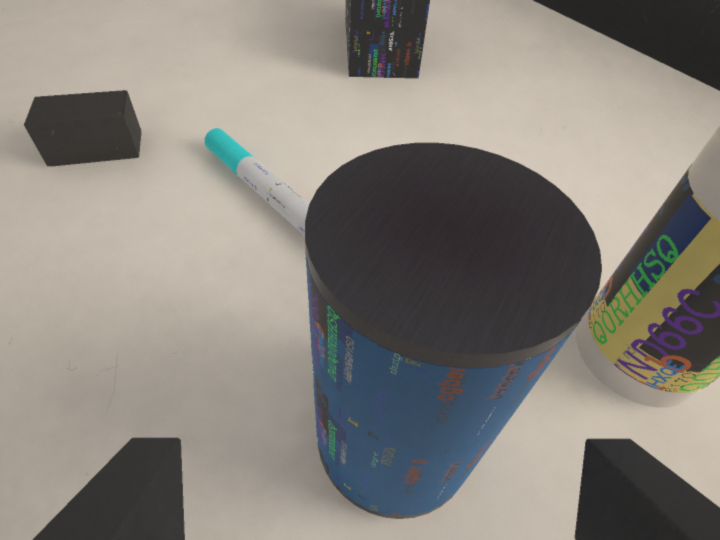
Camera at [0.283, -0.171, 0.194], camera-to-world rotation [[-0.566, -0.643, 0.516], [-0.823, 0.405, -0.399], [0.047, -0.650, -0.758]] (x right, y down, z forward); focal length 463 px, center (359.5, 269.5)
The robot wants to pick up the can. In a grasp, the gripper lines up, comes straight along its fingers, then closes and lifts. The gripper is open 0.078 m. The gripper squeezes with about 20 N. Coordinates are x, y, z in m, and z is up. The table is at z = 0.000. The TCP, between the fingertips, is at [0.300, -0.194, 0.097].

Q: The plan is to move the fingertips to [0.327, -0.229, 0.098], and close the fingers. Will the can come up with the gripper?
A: Yes.
